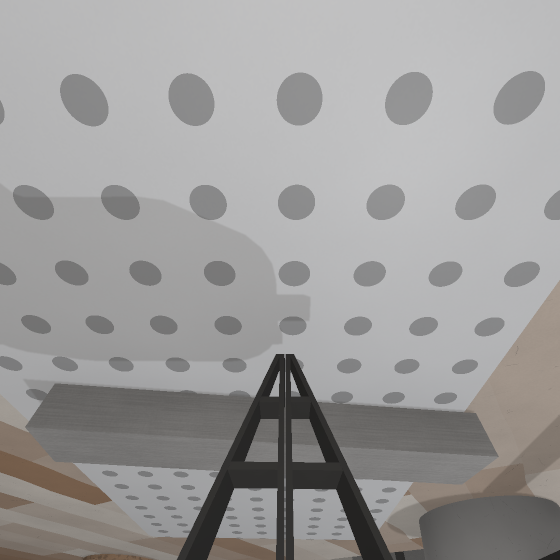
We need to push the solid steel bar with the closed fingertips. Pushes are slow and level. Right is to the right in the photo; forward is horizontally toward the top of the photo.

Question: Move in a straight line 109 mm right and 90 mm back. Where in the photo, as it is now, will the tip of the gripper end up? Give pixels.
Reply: (474, 460)

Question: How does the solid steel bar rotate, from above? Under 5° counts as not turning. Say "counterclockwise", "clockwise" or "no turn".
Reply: clockwise
